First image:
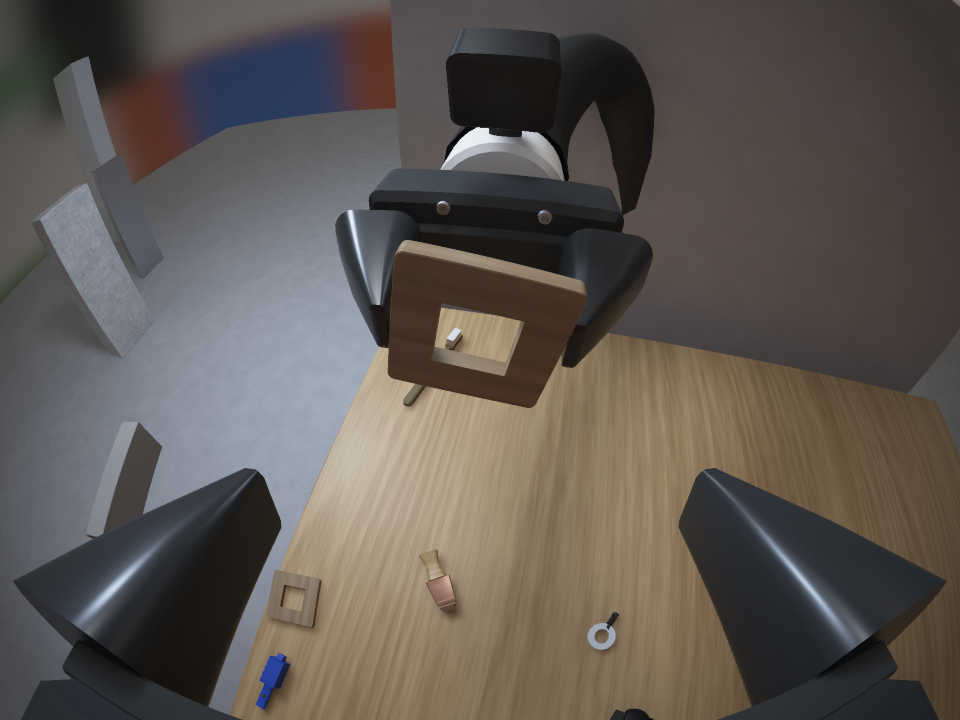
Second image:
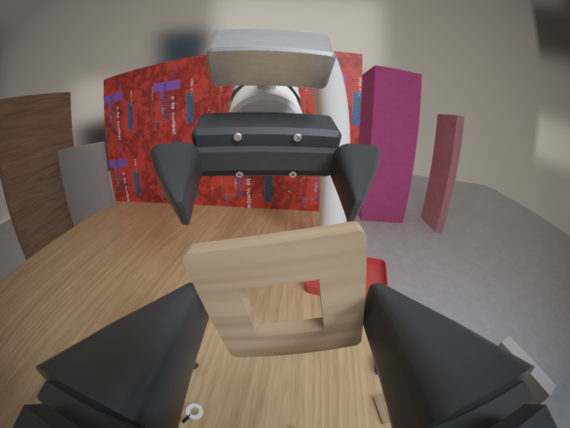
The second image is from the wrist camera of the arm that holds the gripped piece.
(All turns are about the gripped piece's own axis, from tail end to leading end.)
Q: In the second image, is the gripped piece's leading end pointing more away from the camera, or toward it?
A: Away

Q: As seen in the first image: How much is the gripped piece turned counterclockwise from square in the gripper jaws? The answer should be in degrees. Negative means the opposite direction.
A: -9

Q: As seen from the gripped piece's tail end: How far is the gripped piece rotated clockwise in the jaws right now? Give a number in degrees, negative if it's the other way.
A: -9

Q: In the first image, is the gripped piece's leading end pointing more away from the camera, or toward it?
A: Toward

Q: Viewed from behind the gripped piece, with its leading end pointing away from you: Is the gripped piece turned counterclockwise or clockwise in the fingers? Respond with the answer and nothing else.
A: Counterclockwise

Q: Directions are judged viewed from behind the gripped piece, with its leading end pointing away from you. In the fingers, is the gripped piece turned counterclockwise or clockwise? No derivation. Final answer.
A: Counterclockwise
